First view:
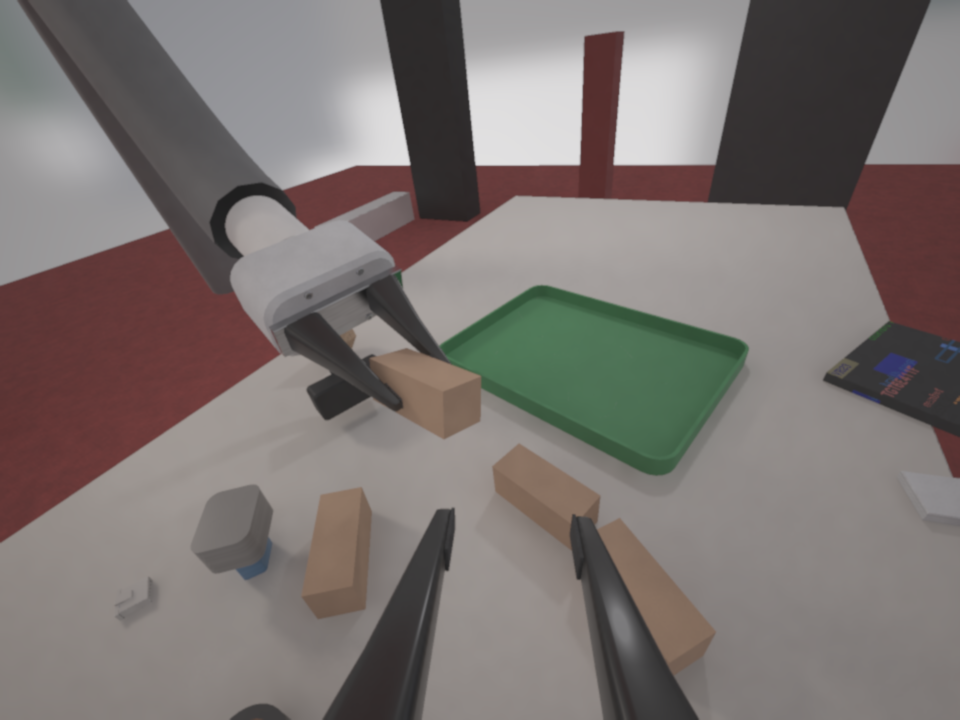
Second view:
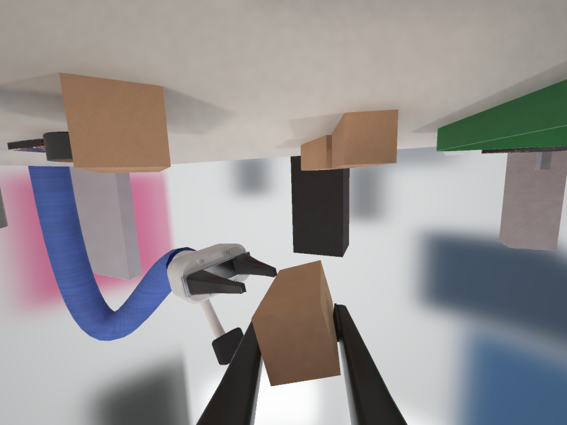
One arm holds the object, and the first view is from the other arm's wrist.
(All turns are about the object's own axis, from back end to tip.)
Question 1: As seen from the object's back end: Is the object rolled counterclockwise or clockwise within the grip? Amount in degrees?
18 degrees counterclockwise
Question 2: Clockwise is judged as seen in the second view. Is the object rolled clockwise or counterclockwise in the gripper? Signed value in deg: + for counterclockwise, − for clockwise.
18
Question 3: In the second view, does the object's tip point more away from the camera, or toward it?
away
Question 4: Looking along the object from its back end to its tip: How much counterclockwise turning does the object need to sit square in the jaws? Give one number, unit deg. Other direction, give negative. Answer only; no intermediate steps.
-18
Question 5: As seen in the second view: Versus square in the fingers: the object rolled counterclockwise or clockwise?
counterclockwise
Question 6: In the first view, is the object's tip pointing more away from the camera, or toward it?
toward
